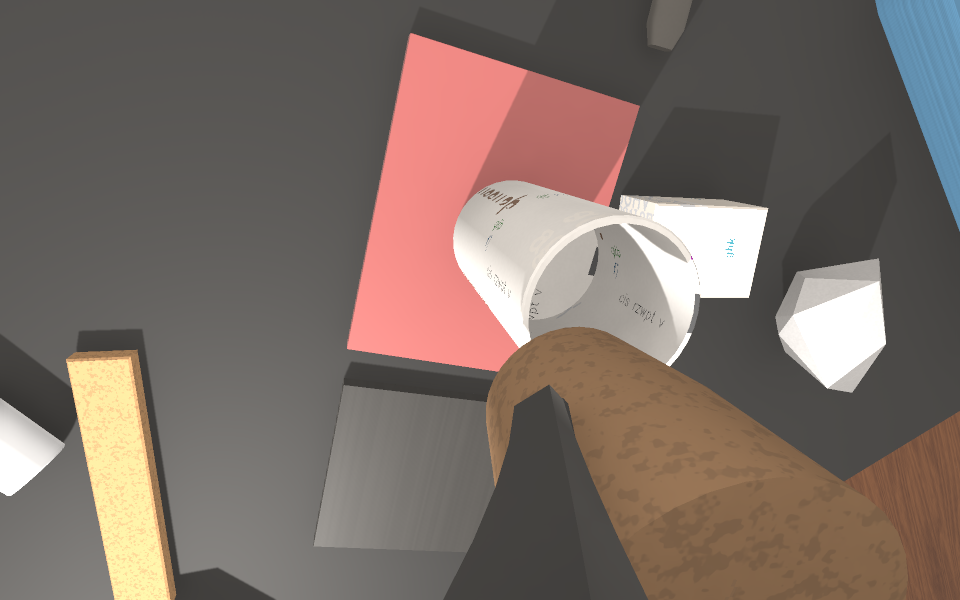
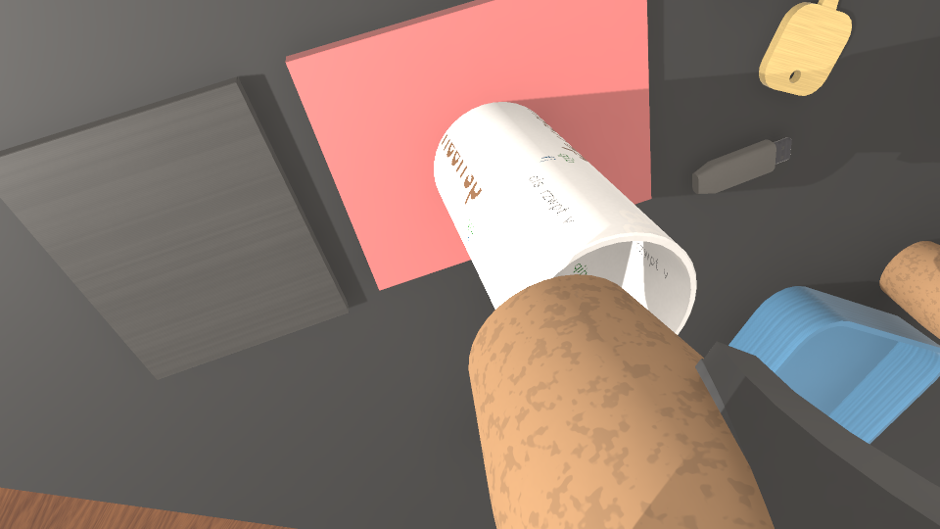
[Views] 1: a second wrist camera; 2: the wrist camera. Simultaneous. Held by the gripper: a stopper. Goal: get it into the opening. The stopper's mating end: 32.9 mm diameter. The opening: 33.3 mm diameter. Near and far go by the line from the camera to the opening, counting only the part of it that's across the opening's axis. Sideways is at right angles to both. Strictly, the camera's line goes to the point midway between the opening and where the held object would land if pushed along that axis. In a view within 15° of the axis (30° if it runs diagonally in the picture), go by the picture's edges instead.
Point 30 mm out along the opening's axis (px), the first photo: (714, 383)
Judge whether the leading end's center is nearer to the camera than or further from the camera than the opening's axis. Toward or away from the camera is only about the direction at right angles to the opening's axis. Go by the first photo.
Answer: Nearer
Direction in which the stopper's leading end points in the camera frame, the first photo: [-0.18, -0.30, 0.94]
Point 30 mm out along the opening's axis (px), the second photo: (704, 449)
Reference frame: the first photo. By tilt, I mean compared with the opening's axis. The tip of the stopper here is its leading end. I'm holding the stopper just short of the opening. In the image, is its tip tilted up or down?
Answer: Up
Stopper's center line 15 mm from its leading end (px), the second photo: (597, 424)
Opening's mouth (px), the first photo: (614, 312)
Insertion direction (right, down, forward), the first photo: [-0.21, -0.29, 0.93]
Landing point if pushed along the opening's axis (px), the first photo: (543, 373)
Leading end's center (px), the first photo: (568, 405)
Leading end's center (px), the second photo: (556, 351)
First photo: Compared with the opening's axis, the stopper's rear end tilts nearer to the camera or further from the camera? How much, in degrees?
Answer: 1° nearer
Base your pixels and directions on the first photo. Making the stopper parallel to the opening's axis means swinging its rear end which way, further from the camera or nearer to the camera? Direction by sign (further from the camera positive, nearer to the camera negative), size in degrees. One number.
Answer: 1
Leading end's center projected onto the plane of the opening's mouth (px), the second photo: (529, 303)
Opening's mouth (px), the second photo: (608, 319)
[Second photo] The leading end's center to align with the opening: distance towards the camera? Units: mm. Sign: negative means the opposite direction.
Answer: -14
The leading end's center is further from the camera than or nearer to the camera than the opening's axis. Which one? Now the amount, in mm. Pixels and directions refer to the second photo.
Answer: 14 mm nearer
